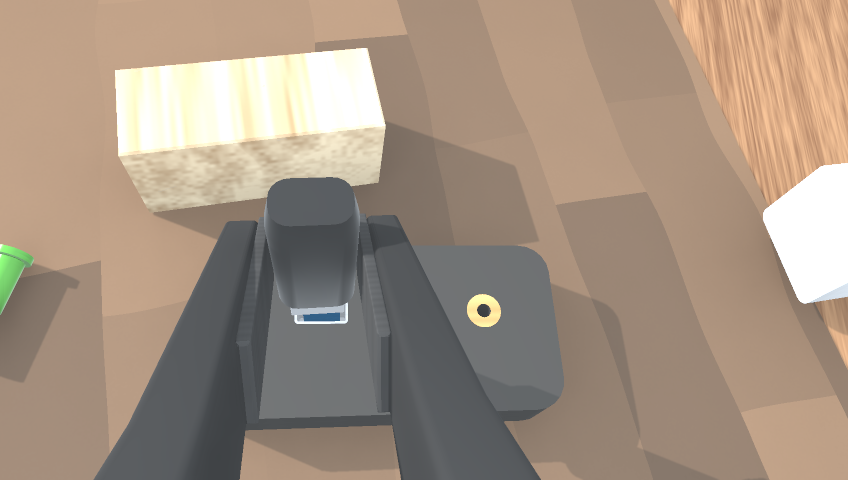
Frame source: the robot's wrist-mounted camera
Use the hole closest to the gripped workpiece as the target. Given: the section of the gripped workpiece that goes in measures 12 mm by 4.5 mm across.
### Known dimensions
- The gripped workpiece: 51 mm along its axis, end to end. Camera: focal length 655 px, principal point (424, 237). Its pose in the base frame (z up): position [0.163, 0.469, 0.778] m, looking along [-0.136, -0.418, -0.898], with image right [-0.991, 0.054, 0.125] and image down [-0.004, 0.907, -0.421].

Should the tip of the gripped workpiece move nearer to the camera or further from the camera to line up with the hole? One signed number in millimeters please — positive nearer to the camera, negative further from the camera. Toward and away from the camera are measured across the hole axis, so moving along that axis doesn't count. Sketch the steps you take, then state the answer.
Bottom at (317, 304), hole at (321, 312)
Gap along the axis ≈ 18.5 mm
Pushed straight in, it lands at (319, 328)
Its miss has a component of 15.9 px nearer to the camera
Scale that way ≈ 3.72 px/mm
Offset = 15.9 / 3.72 = 4.3 mm
So: -4.3

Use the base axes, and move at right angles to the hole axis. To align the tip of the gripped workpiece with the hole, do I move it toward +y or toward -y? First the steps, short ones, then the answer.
Move to the right ≈ 0.8 mm, along [-1.00, -0.07, 0.00]
Move further from the camera ≈ 4.3 mm, along [0.07, -1.00, 0.00]
y: 0.8 × -0.07 + 4.3 × -1.0 = -4.4 mm
So: -y

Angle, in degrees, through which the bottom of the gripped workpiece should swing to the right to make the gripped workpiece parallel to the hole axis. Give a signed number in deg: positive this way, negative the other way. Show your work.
Bottom at (317, 304)
50 mm back along its center line: (311, 203)
If it were straight, that would be at (311, 203)
The difference has a component of 0.1 px to the right
At about 6.26 px/mm, that's 0.1 / 6.26 = 0.0 mm
Its tail end leans asin(0.0 / 50) = 0° that way
So: 0

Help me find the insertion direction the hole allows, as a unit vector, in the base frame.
[0.00, 0.00, -1.00]

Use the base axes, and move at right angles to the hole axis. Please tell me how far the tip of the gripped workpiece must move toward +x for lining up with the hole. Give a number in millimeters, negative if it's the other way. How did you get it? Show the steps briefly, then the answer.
Move to the right ≈ 0.8 mm, along [-1.00, -0.07, 0.00]
Move further from the camera ≈ 4.3 mm, along [0.07, -1.00, 0.00]
x: 0.8 × -1.0 + 4.3 × 0.07 = -0.5 mm
So: -0.5

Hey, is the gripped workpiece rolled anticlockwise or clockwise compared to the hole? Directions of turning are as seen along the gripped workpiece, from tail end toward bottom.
anticlockwise

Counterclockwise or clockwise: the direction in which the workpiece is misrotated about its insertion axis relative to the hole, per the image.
counterclockwise

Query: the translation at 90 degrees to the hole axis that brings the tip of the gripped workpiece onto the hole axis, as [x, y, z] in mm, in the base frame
[-0.5, -4.3, 0.0]

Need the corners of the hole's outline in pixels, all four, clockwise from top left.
(297, 303), (345, 303), (345, 321), (296, 321)

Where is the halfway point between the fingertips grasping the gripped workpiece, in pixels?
(314, 245)

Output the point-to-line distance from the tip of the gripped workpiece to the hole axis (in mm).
4.3 mm
